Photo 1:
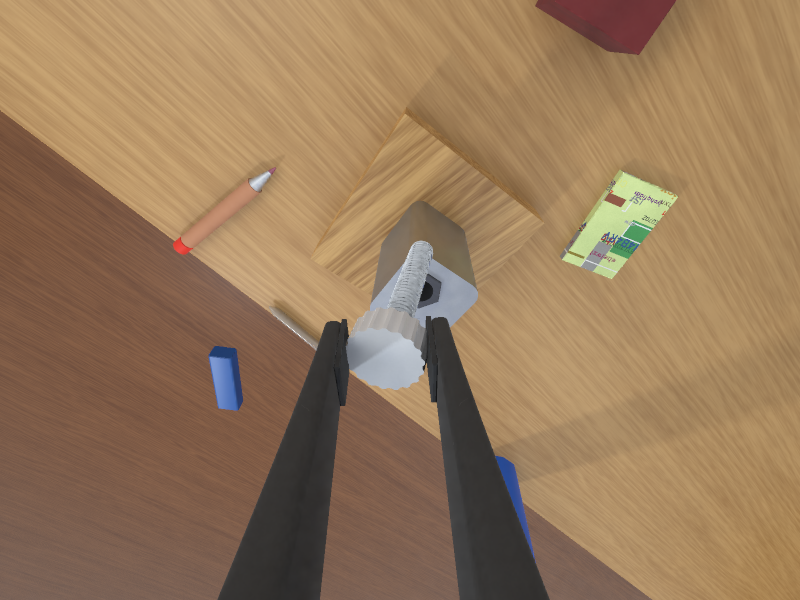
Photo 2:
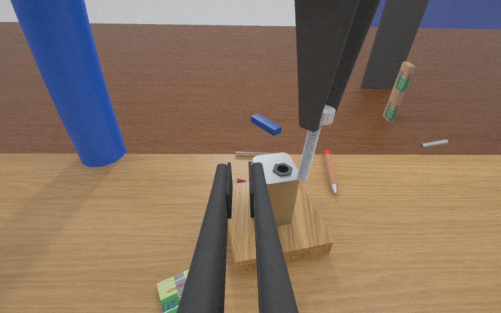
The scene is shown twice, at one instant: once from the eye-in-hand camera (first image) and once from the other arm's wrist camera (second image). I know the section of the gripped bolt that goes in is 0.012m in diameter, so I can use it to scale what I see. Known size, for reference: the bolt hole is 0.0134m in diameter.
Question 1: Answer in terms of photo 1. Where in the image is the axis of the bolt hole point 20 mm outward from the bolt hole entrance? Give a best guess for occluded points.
[421, 312]
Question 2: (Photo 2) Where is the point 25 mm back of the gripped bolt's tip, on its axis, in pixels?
[306, 158]
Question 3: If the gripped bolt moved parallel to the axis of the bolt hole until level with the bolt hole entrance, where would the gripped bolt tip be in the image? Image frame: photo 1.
[422, 249]
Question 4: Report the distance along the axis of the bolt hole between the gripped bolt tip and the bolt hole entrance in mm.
1 mm
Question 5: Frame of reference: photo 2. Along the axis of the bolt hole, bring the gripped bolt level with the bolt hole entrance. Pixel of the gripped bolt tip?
[301, 179]
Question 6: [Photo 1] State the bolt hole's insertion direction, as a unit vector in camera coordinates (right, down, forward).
[0.04, -0.57, 0.82]
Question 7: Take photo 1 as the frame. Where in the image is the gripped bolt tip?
[422, 250]
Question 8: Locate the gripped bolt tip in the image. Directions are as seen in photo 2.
[301, 178]
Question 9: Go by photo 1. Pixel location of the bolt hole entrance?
[421, 291]
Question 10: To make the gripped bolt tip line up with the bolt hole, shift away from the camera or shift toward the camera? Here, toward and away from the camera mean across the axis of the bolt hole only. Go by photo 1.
Away
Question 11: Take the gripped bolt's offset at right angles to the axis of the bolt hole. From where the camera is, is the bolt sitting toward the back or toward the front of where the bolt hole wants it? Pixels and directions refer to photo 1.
front
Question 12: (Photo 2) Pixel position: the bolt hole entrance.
[282, 168]
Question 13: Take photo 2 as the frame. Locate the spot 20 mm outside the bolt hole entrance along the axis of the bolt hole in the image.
[284, 154]
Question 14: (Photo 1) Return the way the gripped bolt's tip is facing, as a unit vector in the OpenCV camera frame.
[0.20, -0.57, 0.79]
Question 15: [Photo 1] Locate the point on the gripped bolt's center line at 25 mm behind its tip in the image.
[413, 276]
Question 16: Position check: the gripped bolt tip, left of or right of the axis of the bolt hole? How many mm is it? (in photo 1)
1 mm right
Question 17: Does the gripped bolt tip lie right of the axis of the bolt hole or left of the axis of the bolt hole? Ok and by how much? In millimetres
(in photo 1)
1 mm right
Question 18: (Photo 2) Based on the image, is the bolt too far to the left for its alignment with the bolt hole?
No
